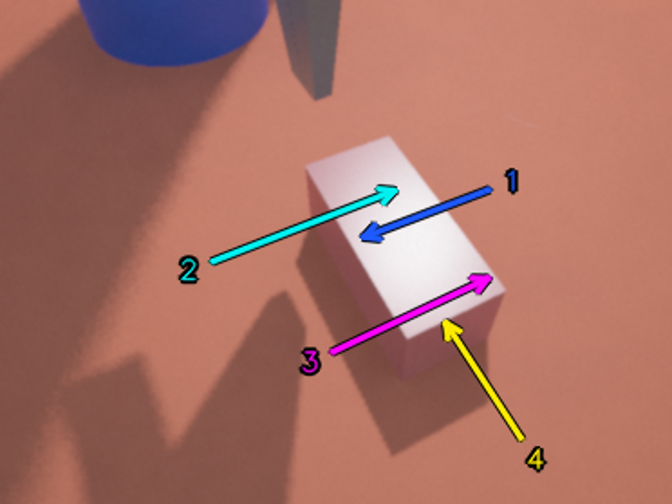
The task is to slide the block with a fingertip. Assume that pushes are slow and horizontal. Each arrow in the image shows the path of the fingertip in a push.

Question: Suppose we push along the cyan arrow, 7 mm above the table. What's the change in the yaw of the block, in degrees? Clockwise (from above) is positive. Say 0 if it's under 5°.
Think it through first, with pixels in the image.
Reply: The push goes from (212, 261) to (394, 190).
In the image, it goes mostly right.
The center of mass is at (394, 250). Projected to the push's height, it's at (393, 261).
The push's line passes above the center of mass.
Pushing right, above the center of mass, turns it clockwise.
Answer: 45
